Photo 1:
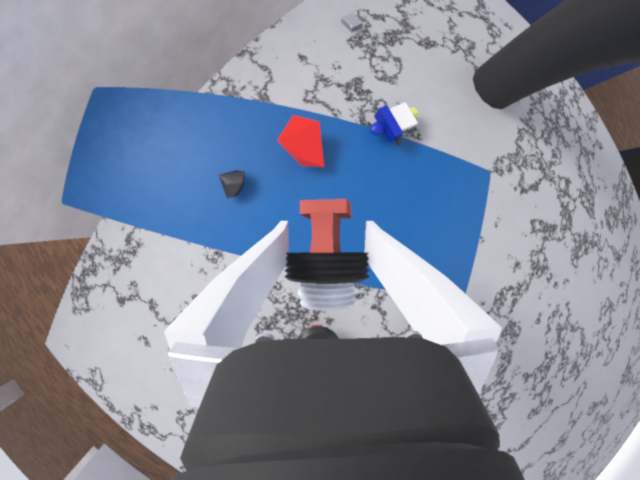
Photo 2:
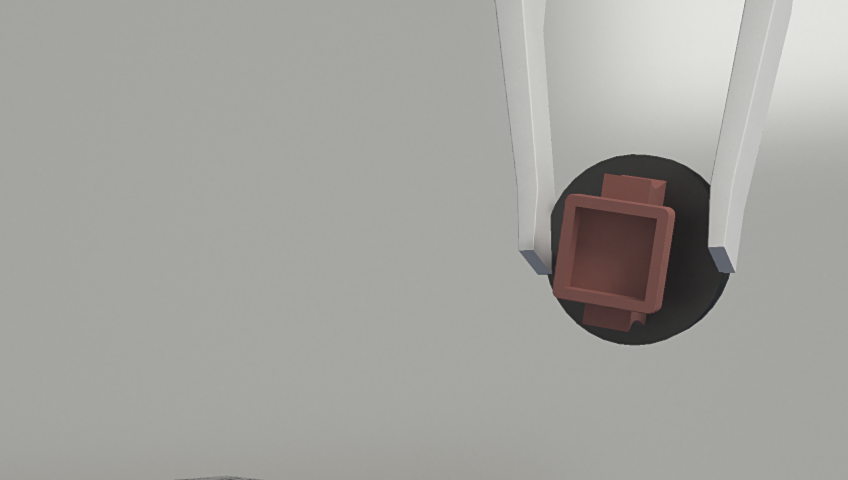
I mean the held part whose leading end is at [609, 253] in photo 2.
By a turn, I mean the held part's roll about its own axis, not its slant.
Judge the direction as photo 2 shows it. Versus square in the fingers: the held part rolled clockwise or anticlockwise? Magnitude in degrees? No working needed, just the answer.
clockwise, 10 degrees
